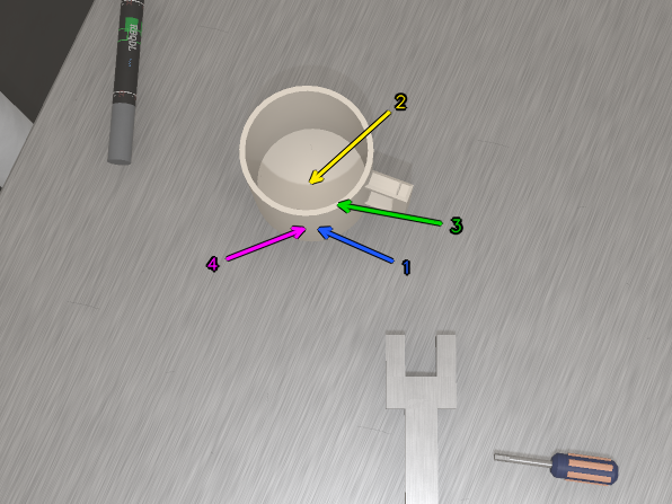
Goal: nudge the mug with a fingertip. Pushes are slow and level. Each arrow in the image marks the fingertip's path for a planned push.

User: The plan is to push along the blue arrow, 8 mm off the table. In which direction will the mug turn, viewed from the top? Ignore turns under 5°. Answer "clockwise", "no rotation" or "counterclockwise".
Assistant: clockwise
